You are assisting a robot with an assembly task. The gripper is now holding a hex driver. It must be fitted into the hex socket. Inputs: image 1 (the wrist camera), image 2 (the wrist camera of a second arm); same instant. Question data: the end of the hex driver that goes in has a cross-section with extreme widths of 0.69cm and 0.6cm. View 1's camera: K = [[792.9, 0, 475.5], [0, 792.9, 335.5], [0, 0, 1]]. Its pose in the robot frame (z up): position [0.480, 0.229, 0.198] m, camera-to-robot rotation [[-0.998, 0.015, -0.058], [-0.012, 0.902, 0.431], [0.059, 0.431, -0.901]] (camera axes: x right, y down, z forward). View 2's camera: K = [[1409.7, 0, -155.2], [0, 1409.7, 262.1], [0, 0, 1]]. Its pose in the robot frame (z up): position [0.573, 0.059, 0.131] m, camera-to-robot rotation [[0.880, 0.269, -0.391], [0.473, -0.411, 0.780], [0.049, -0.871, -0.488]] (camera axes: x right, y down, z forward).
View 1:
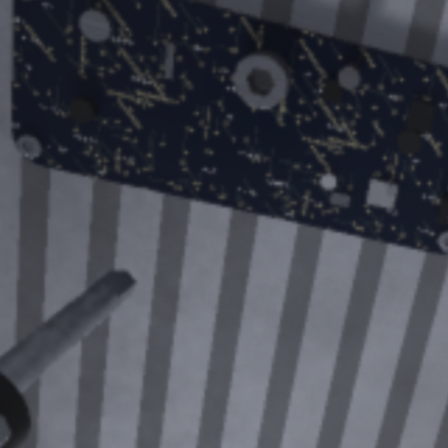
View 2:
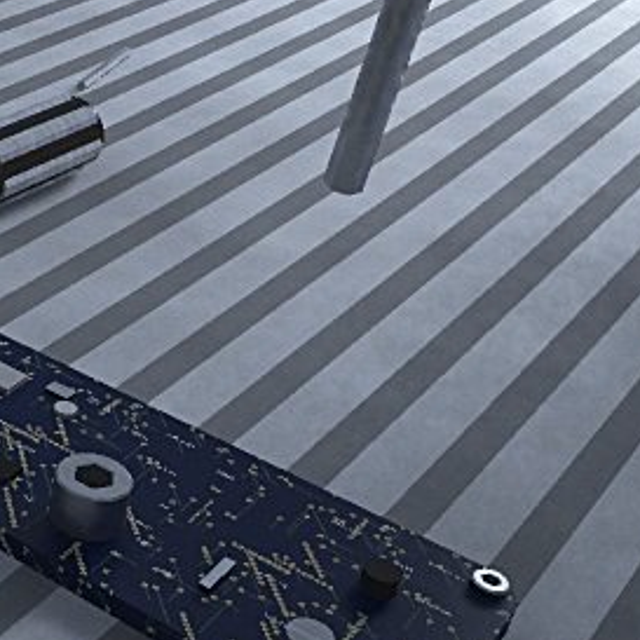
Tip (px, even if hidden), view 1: (122, 281)
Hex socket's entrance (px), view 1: (260, 82)
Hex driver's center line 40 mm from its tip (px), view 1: (26, 361)
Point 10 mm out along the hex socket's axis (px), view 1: (252, 87)
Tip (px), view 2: (341, 187)
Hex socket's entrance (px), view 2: (94, 475)
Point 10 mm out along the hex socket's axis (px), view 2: (101, 429)
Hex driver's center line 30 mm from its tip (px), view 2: (398, 27)
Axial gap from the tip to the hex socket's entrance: 4.91 cm
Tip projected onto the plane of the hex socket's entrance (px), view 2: (285, 417)
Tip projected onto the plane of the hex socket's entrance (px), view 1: (182, 217)
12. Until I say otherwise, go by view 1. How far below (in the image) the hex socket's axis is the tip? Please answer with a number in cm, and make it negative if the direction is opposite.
3.64
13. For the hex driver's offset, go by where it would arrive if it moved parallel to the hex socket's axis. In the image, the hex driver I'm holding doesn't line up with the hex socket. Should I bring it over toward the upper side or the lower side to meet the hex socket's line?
upper
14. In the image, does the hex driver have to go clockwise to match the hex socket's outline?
Yes.
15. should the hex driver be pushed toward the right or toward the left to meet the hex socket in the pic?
toward the right
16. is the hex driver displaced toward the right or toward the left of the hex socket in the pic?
toward the left
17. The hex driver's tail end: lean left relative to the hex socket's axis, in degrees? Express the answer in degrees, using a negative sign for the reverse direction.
5
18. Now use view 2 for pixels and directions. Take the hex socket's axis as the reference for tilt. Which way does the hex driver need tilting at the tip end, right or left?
Right
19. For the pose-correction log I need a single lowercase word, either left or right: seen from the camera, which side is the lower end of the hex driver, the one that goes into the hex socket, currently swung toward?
left
